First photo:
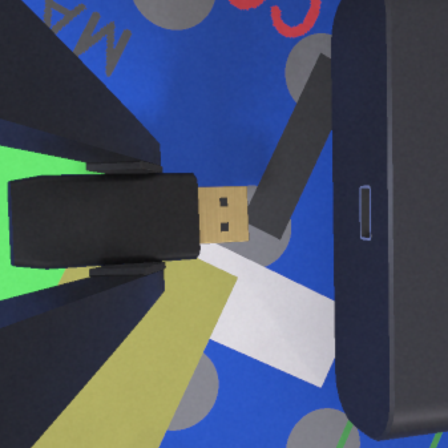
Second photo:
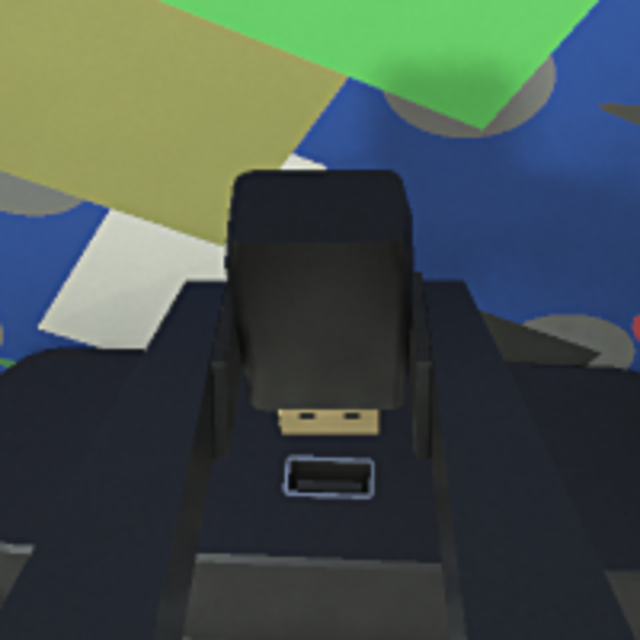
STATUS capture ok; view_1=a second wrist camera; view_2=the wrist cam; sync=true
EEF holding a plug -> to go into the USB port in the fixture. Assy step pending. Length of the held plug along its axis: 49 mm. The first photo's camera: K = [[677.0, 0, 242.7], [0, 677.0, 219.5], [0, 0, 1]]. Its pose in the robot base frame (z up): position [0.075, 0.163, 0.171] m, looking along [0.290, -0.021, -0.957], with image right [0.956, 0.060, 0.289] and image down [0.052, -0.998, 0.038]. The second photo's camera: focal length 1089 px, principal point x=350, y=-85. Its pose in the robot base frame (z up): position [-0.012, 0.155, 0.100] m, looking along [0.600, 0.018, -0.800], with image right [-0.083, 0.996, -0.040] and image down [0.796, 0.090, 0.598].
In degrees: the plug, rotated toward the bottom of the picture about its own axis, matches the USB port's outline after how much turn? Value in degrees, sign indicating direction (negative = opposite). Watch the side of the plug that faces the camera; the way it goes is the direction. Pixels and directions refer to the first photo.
2

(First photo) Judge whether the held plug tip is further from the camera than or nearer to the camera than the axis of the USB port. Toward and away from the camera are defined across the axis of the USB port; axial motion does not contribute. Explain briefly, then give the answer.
The first photo: tip at x=244, y=213, USB port at x=365, y=212
The second photo: tip at x=330, y=416, USB port at x=329, y=477
Let g be the gap along the axis, d the offset away from the first photo's camera, and s the offset downward in the first photo
s ≈ -0.7 mm
In the first photo it looks 26.1 mm out along the axis: 0.89 g + 0.45 d = 26.1
In the second photo it looks 6.7 mm out along the axis: 0.44 g + 0.9 d + 0.03 s = 6.7
Solving: g = 33.9 mm, d = -9.1 mm
Answer: Nearer

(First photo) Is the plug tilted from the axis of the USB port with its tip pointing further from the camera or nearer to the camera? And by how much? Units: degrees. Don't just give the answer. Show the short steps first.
If it were straight, the plug would be seen about 73° from end-on
It's seen about 66° from end-on
Its rear end leans 73 - 66 = 7° nearer to the camera, so its tip points further from the camera
Answer: 7° further

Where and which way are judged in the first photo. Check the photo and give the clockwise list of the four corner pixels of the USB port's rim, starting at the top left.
x=360, y=188, x=369, y=188, x=370, y=238, x=361, y=237

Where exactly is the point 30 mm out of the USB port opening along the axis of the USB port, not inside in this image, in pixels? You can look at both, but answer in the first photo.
x=249, y=216

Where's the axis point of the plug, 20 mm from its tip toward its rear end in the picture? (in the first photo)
x=156, y=217

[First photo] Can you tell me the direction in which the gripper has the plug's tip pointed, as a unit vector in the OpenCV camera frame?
[0.91, -0.04, 0.40]

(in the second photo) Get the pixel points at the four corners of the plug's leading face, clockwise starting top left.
x=283, y=397, x=378, y=397, x=379, y=434, x=281, y=435

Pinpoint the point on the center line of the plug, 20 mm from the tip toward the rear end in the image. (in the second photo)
x=326, y=343

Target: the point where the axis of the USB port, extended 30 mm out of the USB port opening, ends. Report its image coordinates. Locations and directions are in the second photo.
x=326, y=365

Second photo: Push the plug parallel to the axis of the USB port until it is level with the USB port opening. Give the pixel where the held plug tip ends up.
x=333, y=540

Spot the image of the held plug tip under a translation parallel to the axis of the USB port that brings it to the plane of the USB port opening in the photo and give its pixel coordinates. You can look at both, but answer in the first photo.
x=382, y=209

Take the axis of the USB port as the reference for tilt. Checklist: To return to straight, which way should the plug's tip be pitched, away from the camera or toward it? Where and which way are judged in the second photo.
The tip should be pitched 7° toward the camera.

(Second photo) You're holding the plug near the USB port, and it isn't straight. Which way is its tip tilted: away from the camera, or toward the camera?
away

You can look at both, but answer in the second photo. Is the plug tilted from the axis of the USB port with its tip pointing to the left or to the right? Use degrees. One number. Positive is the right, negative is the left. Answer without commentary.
1

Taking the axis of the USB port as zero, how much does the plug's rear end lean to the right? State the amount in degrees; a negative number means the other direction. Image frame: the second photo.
-1
